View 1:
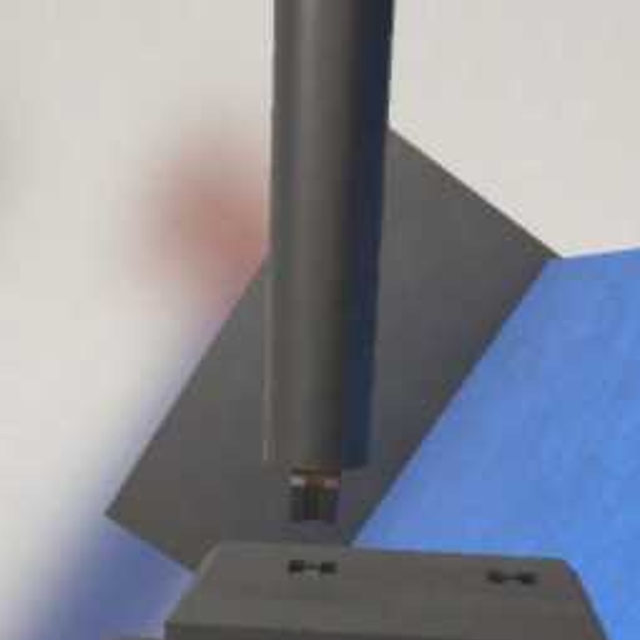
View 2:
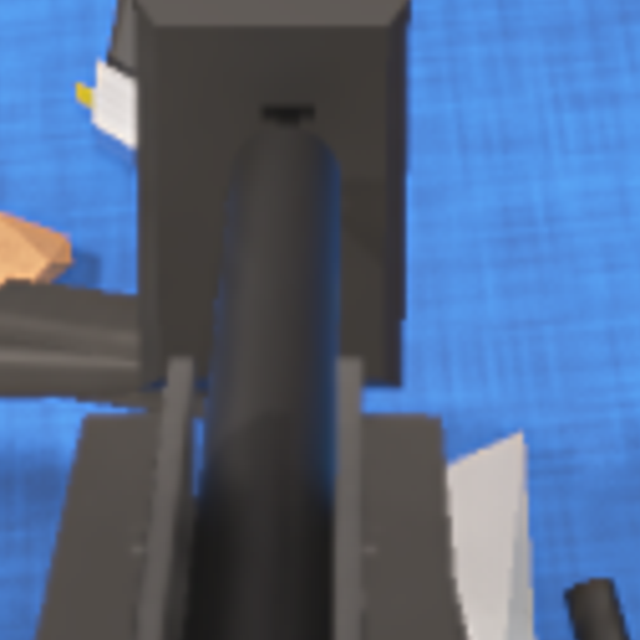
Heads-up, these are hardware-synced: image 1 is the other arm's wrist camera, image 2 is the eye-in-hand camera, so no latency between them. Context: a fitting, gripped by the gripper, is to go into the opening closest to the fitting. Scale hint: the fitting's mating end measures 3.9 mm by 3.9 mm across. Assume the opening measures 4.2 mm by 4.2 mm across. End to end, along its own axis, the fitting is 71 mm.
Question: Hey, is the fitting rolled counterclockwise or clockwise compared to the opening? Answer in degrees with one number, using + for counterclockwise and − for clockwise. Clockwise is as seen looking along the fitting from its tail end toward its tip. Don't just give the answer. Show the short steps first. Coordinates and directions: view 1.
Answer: Across its tip, its midline runs from (291, 517) to (337, 519)
Matched to the opening, that would run from (291, 517) to (337, 519)
So it's rolled about 0°
Answer: 0
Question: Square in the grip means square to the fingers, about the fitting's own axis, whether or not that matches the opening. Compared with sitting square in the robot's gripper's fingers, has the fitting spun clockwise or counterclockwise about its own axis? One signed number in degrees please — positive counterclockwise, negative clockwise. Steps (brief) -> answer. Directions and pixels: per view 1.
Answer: Across its tip, its midline runs from (291, 517) to (337, 519)
Square in the fingers, that would run from (291, 517) to (337, 519)
So it's rolled about 0°
Answer: 0
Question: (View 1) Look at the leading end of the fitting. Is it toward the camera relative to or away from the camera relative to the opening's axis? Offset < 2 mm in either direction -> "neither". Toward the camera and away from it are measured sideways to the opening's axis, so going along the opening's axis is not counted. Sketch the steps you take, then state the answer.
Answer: View 1: tip at (314, 518), opening at (312, 566)
View 2: tip at (286, 152), opening at (288, 129)
Let g be the gap along the axis, d the offset away from view 1's camera, and s the offset to the right in view 1
s ≈ 0.0 mm
In view 1 it looks 4.2 mm out along the axis: 0.97 g + 0.25 d = 4.2
In view 2 it looks 0.0 mm across the axis (right is positive): 0.99 d + 0.11 s = 0.0
Solving: g = 4.3 mm, d = 0.0 mm
Answer: neither
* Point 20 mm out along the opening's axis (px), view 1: (321, 329)
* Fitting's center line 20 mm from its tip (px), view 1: (324, 273)
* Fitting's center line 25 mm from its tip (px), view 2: (278, 305)
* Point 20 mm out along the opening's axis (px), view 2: (281, 243)
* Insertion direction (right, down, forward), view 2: [-0.02, -0.29, 0.96]
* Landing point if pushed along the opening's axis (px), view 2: (288, 129)
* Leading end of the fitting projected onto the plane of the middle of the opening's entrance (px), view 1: (312, 566)
